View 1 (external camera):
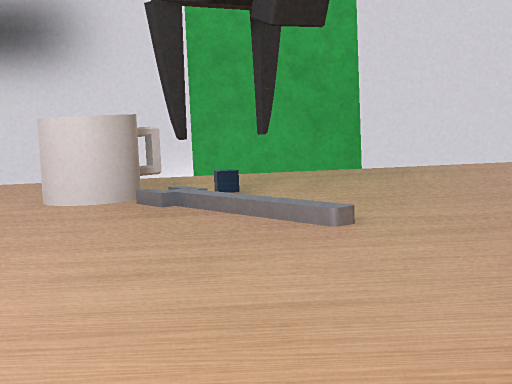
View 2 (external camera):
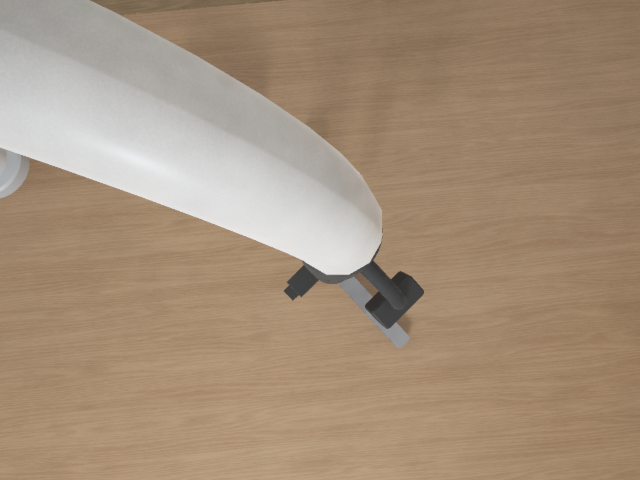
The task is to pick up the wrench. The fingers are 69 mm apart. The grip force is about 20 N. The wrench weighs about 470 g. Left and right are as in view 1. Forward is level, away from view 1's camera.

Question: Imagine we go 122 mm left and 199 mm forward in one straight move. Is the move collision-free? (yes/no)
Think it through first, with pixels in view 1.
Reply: Path of the gripper's tip: [223, 137] to [110, 137]
Height above the table: 55 mm to 55 mm
After 129 mm, a finger hits the mug at [103, 115].
Answer: no
